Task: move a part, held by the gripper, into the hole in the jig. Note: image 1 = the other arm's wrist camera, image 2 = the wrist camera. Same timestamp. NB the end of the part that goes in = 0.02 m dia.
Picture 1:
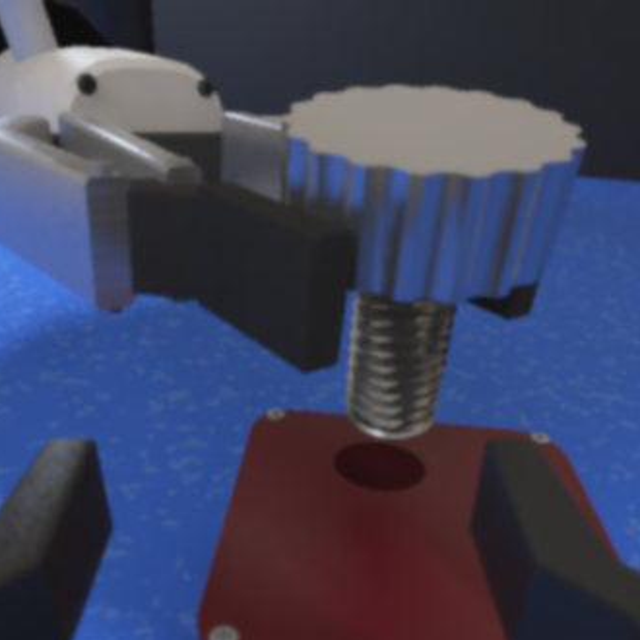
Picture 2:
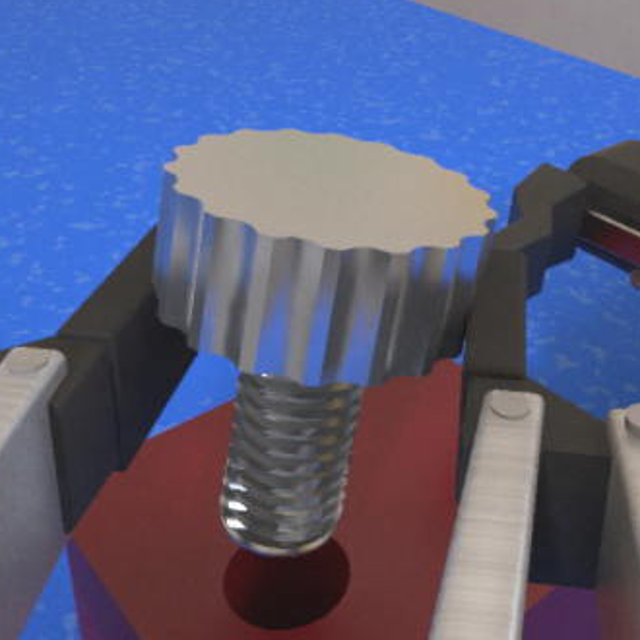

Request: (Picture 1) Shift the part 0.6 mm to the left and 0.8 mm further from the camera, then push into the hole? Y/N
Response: No. That move goes the wrong way. Tilt the part's upper end 11° further from the camera, pivoting on its tip. Move the part 0.6 mm to the left and 0.8 mm nearer to the camera. Then slide it straight in.
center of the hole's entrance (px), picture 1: (379, 465)
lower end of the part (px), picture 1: (389, 413)
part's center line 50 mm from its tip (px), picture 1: (422, 180)
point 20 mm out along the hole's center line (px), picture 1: (391, 385)
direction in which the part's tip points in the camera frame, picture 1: [-0.02, 0.74, 0.67]
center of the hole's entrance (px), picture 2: (287, 575)
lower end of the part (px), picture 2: (279, 516)
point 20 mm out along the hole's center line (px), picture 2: (284, 483)
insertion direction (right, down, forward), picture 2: [-0.04, 0.92, 0.38]
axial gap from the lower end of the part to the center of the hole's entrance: 13.0 mm
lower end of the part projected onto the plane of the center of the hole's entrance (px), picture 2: (281, 575)
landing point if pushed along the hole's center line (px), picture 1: (382, 463)
